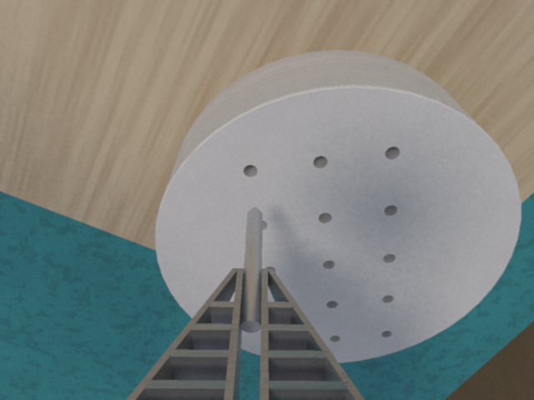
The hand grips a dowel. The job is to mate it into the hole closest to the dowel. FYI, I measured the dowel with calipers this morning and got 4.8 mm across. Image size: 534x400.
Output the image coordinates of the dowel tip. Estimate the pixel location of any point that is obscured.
(255, 209)
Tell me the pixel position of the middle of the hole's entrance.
(250, 171)
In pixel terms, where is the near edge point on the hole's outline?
(250, 164)
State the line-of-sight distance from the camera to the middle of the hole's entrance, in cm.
15.1 cm
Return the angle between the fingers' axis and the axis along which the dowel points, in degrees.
0 degrees
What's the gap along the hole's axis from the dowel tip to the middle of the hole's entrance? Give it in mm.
23 mm
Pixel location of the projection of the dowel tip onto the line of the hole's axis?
(248, 208)
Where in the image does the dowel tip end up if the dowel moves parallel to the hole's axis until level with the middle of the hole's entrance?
(256, 171)
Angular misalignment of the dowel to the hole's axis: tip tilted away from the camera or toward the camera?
Toward
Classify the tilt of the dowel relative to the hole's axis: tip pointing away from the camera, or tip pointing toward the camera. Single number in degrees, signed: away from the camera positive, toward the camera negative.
-3
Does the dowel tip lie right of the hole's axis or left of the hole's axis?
Right
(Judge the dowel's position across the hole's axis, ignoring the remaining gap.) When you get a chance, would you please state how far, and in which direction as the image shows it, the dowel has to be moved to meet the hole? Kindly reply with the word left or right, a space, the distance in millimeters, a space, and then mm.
left 2 mm
